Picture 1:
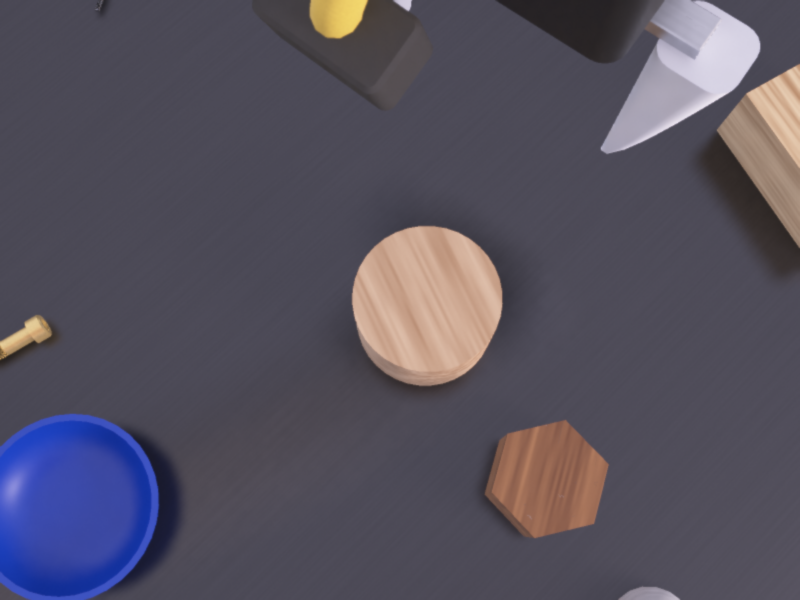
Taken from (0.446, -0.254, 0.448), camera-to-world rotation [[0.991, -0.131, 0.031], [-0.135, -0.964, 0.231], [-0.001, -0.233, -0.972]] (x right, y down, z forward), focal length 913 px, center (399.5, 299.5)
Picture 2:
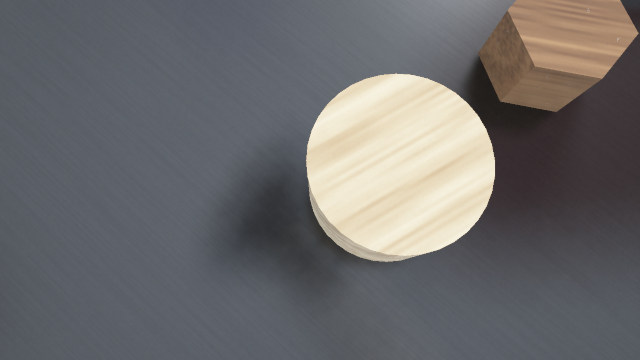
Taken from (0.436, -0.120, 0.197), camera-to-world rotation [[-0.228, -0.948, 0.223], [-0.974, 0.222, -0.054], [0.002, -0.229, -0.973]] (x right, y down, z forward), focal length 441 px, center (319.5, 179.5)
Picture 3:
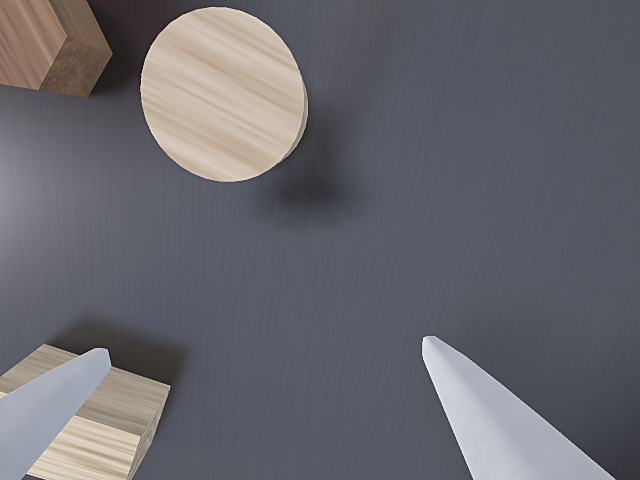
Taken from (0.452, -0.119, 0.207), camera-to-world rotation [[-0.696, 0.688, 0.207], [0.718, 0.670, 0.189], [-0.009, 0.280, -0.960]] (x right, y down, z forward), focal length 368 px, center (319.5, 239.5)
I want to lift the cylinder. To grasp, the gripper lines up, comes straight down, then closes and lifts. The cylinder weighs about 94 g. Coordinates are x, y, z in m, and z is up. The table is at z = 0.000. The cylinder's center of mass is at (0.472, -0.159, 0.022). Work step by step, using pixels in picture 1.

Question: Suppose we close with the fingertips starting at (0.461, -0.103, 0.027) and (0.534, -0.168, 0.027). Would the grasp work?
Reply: Open fingertips: (387, 197) and (559, 306)
Their height above the table: 0.027 m
Way in: clear.
The fingers overlap it by 0.016 m from their tips.
They meet a corner or a slope.
That's too steep for friction to hold.
Answer: No.
